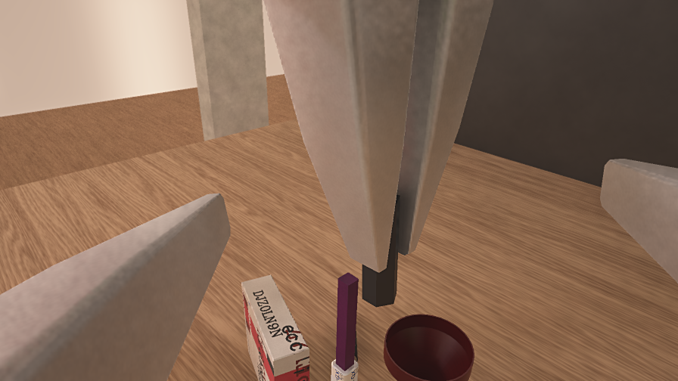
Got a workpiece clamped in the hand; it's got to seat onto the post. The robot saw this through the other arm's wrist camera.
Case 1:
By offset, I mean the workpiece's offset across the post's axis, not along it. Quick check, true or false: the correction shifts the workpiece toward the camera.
False

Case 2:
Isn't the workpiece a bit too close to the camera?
Yes

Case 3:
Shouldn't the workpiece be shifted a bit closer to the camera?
No

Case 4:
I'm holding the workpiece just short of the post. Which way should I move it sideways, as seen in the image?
Left.
